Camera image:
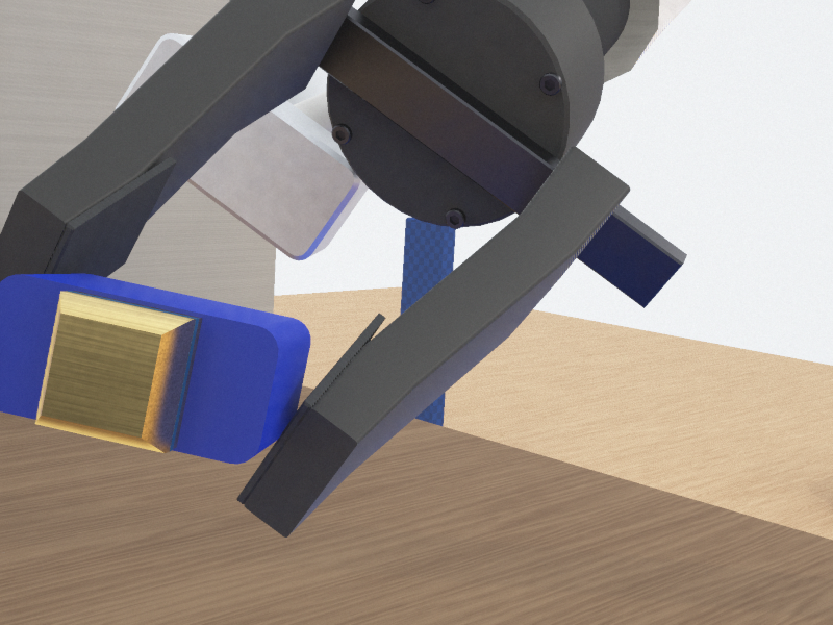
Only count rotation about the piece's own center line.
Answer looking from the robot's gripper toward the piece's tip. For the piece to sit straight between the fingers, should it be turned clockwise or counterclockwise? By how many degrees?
25° counterclockwise

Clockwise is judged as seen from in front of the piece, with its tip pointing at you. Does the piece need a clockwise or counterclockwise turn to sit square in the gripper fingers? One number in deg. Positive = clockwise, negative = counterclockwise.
25

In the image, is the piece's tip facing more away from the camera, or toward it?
Toward

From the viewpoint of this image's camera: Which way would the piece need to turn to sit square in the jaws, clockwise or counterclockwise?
Clockwise
